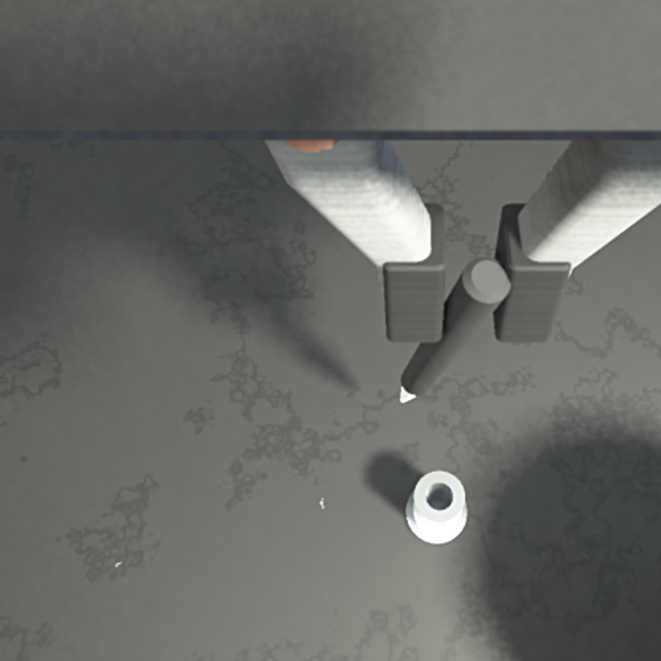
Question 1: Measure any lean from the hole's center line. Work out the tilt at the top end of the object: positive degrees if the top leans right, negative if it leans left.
+9.3°
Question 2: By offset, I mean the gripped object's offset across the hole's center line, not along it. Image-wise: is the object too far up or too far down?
Too far up
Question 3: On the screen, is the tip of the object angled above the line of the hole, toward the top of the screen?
Yes
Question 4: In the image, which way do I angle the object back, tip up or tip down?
Tip down
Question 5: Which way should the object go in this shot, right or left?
It should go right.
